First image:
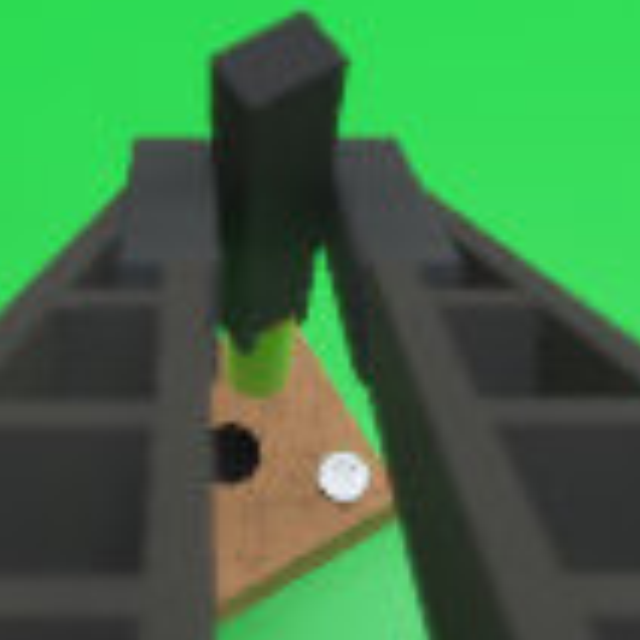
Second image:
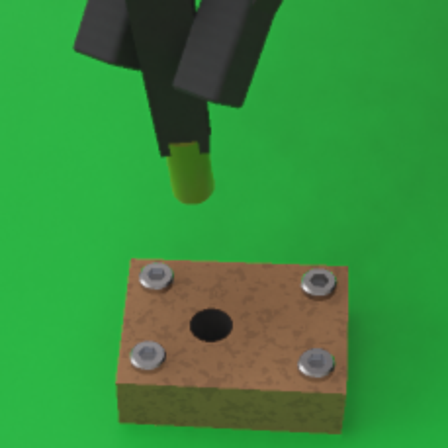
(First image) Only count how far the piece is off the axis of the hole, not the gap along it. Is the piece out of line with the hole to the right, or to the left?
right
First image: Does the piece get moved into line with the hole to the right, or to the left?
left
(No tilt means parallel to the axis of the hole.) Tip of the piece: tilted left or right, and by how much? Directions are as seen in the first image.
Left by 3°
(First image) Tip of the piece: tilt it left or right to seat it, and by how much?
Right by 3°
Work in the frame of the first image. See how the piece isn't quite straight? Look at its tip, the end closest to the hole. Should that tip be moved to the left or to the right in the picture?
Right
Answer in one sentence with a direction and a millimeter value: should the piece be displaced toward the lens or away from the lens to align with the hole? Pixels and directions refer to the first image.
It should be displaced 0.8 mm away from the lens.
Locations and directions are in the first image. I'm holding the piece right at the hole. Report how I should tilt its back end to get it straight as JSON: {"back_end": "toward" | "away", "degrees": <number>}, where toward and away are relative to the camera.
{"back_end": "toward", "degrees": 7}
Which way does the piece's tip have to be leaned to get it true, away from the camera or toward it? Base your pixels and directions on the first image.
Away
